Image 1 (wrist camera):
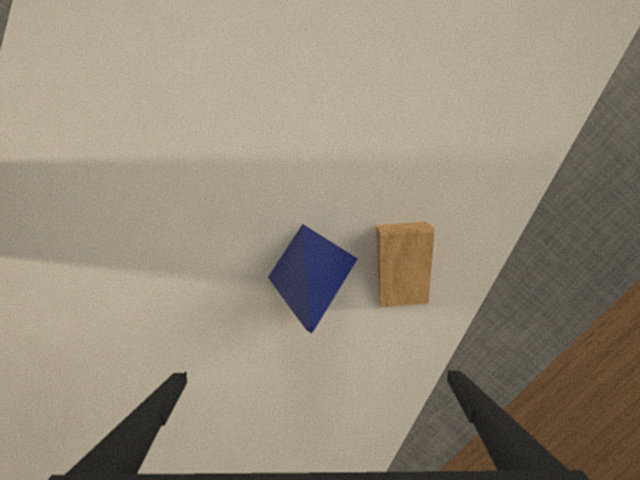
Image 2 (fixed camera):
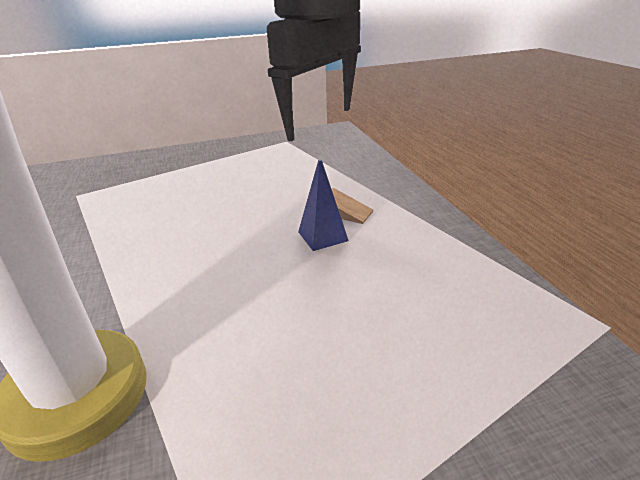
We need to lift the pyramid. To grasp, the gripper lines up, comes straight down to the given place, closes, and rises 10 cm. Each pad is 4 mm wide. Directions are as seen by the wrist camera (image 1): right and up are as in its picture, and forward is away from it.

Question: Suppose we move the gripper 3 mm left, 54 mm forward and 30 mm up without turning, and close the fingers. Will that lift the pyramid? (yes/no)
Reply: no
